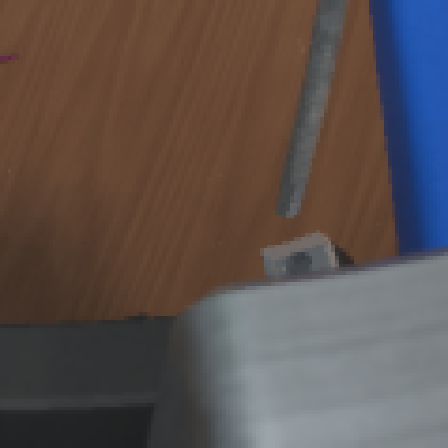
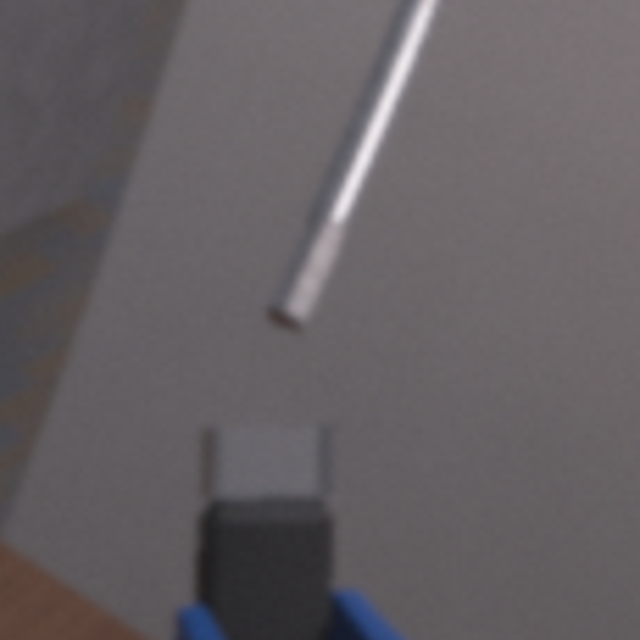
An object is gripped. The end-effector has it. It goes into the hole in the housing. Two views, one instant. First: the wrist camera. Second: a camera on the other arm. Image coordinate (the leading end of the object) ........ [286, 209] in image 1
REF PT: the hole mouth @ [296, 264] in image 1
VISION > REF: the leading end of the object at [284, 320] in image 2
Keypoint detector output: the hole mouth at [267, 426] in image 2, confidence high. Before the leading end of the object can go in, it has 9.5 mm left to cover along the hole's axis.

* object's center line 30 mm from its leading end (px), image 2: [401, 52]
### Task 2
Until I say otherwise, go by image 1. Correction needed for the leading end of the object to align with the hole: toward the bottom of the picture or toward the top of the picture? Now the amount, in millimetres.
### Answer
down, 8 mm
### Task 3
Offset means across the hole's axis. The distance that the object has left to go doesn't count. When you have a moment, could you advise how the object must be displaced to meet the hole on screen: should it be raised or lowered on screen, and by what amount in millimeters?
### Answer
Lowered, 8 mm
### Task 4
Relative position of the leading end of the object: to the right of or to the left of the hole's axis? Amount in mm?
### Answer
right, 2 mm
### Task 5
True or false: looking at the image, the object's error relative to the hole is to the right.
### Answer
True
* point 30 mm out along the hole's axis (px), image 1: [240, 224]
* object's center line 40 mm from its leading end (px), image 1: [322, 54]
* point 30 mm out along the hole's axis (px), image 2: [269, 79]
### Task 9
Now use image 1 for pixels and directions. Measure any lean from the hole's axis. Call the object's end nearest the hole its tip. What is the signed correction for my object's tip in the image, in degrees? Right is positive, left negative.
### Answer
25°
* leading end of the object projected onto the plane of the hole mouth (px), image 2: [282, 426]
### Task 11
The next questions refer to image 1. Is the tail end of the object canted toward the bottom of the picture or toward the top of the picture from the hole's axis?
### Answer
up
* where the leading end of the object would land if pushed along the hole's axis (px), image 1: [302, 222]
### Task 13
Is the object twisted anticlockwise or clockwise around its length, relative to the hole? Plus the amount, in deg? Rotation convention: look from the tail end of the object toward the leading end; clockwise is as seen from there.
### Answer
Can't tell exactly from this view: somewhere between 15 degrees clockwise and 26 degrees anticlockwise. I'd look again from closer, or from another side.
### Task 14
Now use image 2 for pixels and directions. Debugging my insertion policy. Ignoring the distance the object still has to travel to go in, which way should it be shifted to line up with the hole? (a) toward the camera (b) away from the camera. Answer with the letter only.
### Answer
a
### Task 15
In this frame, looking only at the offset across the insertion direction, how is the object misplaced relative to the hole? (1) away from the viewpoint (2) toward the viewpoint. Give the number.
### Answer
1
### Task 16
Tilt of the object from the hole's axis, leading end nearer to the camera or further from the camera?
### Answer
nearer
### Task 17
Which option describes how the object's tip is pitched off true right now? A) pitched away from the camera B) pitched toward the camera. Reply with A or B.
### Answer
B
